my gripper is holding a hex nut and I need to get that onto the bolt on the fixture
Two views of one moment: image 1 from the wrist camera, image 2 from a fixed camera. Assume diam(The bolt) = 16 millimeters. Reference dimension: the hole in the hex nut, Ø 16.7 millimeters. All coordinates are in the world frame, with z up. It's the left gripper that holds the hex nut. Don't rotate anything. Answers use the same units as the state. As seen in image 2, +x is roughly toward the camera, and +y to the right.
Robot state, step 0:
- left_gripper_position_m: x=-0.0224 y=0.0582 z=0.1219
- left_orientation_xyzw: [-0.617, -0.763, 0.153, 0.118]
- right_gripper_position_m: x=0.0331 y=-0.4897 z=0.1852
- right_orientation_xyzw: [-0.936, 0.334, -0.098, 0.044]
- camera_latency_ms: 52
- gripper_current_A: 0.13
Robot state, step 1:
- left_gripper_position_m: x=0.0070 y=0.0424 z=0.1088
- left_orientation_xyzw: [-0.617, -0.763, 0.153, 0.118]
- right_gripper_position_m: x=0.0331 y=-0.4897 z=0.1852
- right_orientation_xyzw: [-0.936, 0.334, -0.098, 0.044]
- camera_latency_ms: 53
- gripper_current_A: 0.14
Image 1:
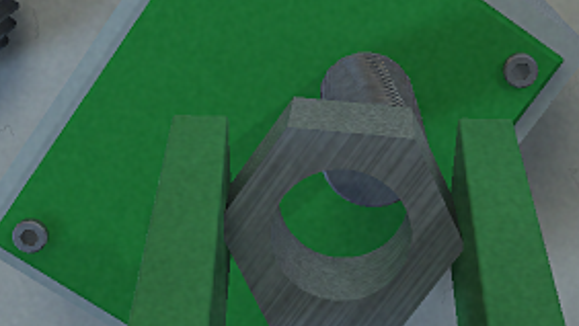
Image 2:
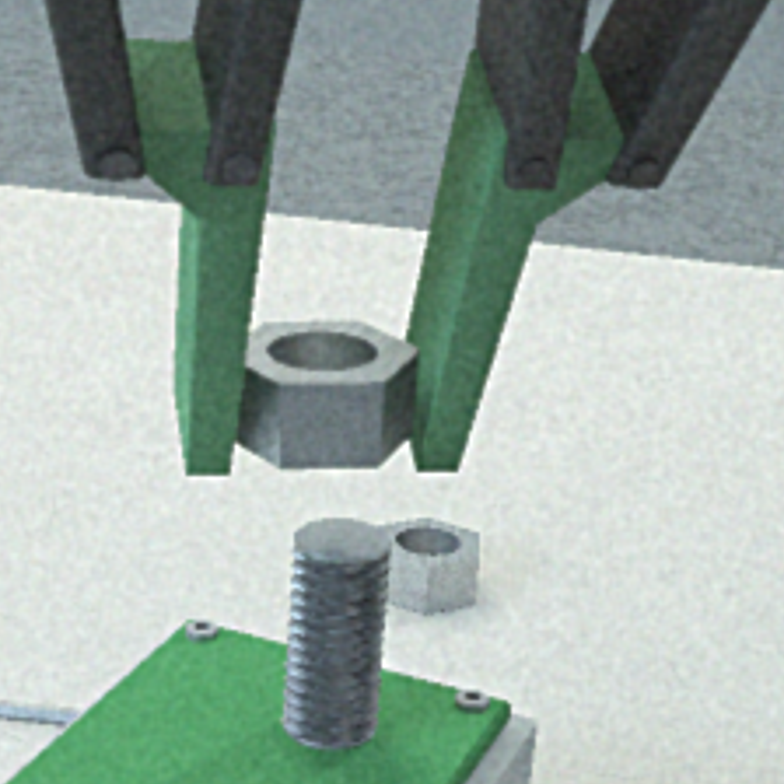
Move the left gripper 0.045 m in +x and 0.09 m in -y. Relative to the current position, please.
x=0.0450 y=-0.0900 z=0.0000
